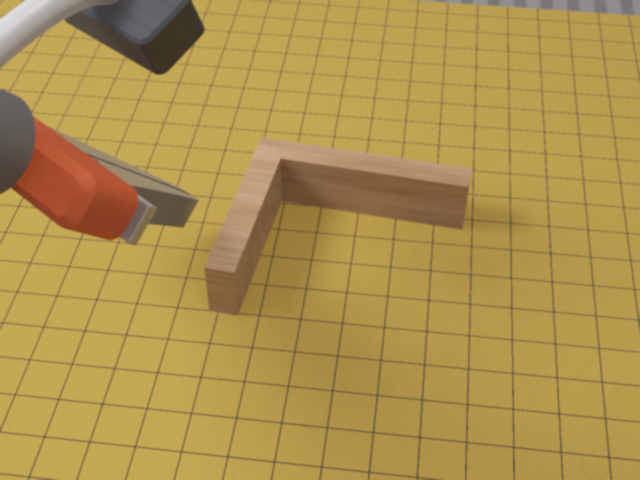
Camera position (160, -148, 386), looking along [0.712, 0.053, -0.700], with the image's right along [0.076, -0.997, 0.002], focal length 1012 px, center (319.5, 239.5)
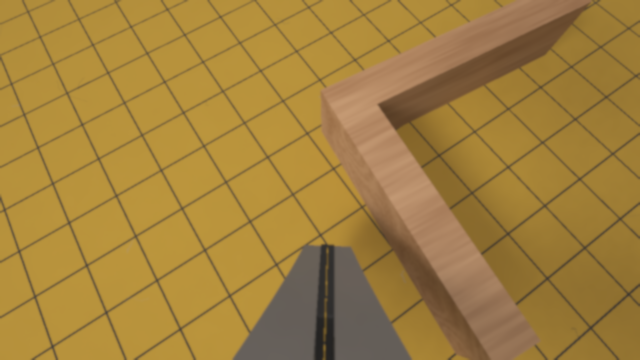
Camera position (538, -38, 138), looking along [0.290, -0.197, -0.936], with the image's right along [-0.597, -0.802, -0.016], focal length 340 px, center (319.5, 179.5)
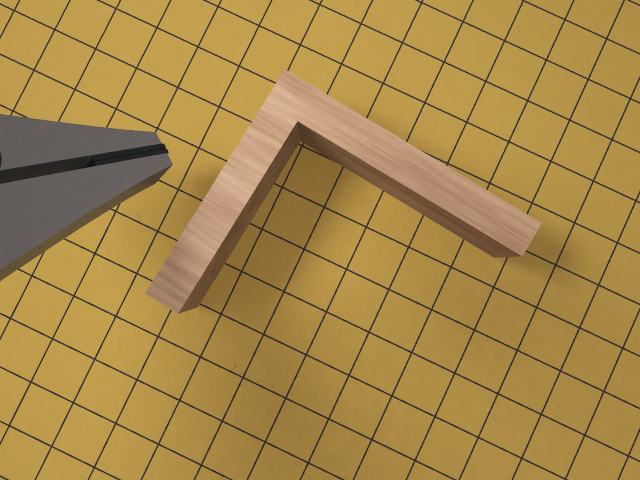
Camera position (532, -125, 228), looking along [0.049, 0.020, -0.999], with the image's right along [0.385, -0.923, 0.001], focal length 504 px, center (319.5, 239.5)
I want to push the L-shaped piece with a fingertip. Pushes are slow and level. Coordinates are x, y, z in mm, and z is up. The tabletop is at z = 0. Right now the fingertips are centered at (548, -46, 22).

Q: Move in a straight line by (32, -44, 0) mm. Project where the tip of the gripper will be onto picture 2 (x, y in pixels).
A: (368, 125)

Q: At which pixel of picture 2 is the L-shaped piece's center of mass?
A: (436, 131)

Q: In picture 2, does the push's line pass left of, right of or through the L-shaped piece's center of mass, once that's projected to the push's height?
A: Left of it

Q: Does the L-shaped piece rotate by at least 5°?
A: Yes.

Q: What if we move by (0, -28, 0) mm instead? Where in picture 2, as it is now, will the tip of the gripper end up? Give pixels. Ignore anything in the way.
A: (392, 215)

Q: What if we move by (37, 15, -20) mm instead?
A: (244, 219)
